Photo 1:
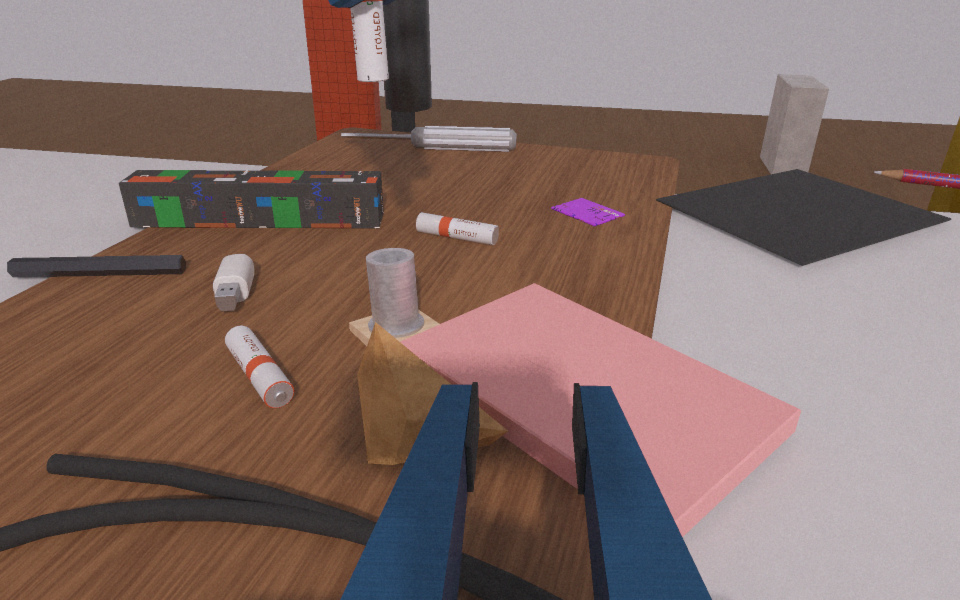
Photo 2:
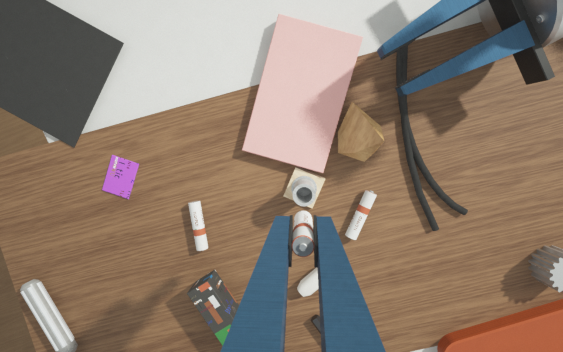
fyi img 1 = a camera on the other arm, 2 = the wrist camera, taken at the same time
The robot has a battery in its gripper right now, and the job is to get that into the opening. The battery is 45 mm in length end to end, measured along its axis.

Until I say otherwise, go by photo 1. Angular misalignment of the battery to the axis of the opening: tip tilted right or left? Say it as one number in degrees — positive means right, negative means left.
0
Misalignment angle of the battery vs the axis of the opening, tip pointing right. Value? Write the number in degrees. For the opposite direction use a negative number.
0
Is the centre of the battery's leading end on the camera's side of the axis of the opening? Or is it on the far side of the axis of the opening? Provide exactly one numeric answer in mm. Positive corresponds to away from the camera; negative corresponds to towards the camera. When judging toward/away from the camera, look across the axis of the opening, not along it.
1.0
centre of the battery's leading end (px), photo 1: (373, 80)
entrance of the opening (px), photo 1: (389, 256)
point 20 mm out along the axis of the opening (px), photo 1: (385, 205)
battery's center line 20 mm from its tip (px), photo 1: (367, 16)
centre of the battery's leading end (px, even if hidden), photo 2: (303, 219)
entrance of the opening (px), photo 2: (304, 195)
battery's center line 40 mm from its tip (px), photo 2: (303, 243)
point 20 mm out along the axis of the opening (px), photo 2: (304, 201)
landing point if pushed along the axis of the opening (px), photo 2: (303, 195)
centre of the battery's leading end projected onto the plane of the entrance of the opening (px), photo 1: (390, 255)
